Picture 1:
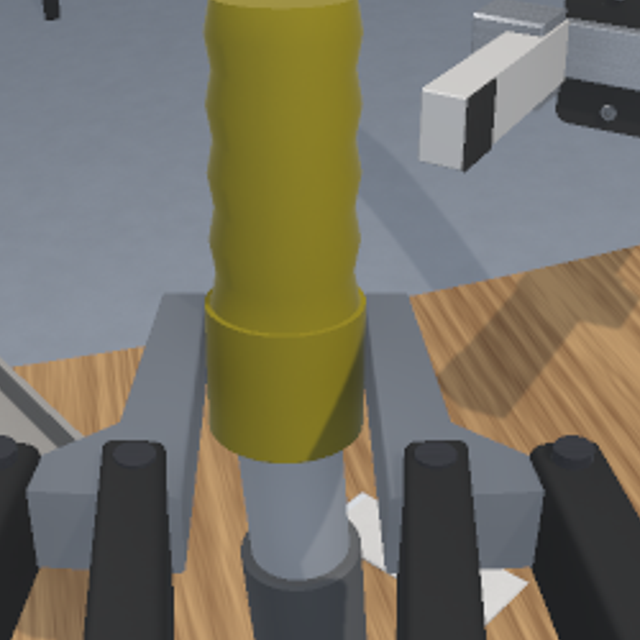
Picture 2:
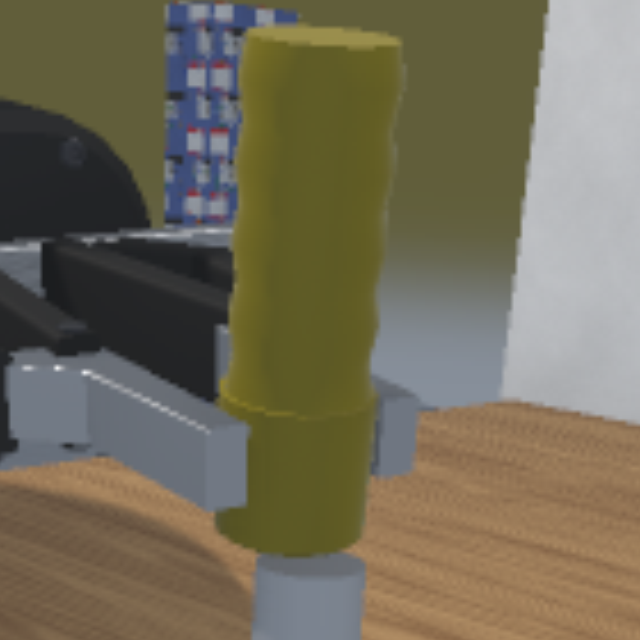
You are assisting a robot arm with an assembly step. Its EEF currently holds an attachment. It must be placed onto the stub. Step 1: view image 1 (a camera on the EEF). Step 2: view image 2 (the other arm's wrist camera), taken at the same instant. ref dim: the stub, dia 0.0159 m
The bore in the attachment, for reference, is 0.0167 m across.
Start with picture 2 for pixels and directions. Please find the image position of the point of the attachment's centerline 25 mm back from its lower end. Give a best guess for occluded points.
(301, 349)
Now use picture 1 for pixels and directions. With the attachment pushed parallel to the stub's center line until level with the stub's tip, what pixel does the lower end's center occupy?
(288, 442)
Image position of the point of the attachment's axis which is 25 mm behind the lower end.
(284, 263)
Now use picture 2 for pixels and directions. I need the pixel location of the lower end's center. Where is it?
(288, 525)
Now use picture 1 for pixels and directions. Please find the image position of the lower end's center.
(286, 422)
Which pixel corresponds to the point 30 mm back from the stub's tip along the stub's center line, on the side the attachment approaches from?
(268, 245)
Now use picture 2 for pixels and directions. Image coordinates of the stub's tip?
(310, 562)
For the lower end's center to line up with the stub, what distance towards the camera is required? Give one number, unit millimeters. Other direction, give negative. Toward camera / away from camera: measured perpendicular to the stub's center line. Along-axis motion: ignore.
4.8
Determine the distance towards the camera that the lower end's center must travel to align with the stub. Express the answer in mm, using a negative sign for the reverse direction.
4.8
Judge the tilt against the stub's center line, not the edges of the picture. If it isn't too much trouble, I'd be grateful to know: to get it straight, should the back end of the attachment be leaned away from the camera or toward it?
Away
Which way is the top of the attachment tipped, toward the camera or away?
toward
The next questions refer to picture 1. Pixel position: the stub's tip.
(286, 417)
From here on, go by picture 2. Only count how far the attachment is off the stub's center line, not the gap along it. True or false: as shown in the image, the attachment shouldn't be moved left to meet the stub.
True
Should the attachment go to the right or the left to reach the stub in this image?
The right
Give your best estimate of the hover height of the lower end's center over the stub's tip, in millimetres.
3.9
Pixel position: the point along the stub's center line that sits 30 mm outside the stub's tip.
(325, 340)
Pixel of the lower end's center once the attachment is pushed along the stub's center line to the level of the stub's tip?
(287, 552)
